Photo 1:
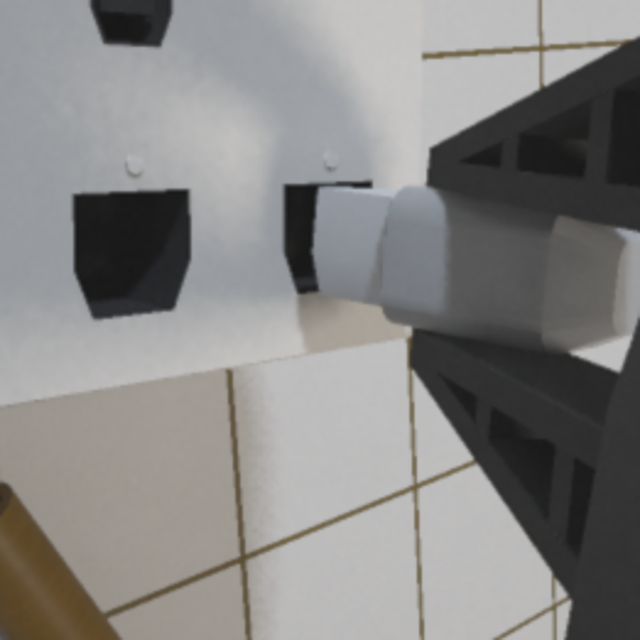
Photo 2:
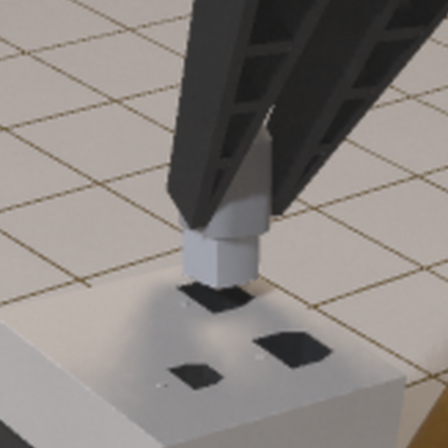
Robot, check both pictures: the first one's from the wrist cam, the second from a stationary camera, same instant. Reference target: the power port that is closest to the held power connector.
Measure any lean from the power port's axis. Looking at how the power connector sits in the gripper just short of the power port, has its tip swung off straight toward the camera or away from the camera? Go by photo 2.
Its tip has swung 10° toward the camera.
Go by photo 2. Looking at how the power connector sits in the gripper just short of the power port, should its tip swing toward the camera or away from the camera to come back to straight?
Its tip should swing 10° away from the camera.
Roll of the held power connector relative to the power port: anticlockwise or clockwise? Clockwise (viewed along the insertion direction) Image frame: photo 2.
Clockwise
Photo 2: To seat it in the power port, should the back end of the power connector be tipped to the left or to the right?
right
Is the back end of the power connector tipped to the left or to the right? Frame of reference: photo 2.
left
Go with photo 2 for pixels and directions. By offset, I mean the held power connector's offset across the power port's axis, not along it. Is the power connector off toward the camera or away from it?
toward
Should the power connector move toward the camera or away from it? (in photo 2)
away
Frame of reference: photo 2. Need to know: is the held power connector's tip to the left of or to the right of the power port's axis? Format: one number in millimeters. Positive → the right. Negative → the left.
+0.6
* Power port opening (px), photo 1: [329, 236]
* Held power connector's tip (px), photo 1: [347, 240]
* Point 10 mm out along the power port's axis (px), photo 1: [385, 245]
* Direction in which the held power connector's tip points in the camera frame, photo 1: [-0.84, -0.13, 0.53]
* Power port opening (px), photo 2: [218, 294]
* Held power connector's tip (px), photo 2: [222, 278]
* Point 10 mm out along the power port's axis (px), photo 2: [223, 253]
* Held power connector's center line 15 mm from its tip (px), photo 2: [224, 210]
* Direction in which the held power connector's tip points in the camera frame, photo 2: [-0.02, 0.95, 0.32]
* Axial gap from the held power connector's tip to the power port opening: 4.4 mm
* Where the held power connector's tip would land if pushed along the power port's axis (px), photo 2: [220, 296]
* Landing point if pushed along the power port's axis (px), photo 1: [323, 236]
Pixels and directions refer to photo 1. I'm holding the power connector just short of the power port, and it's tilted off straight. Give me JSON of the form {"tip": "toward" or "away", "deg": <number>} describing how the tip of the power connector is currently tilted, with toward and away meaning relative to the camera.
{"tip": "toward", "deg": 11}
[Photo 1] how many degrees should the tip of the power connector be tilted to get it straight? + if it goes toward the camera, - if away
-11°
